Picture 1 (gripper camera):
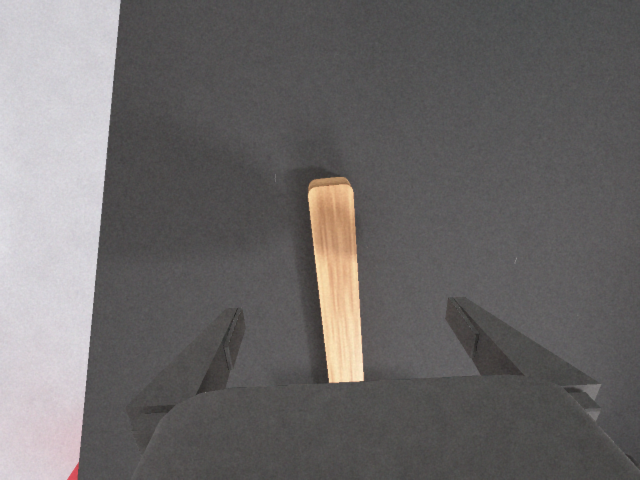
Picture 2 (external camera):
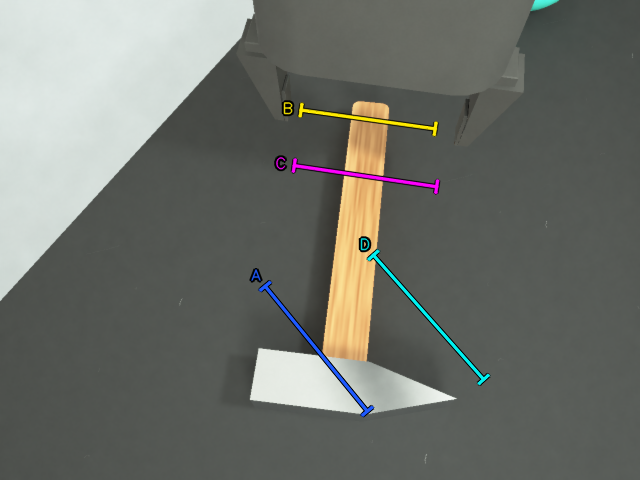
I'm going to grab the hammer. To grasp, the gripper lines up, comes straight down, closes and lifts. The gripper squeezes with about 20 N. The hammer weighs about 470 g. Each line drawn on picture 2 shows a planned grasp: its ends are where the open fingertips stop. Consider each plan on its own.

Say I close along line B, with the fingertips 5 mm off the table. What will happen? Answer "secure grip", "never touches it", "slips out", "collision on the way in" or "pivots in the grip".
pivots in the grip

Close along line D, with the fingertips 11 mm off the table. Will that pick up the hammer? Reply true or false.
false

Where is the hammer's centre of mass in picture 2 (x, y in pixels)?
(336, 370)
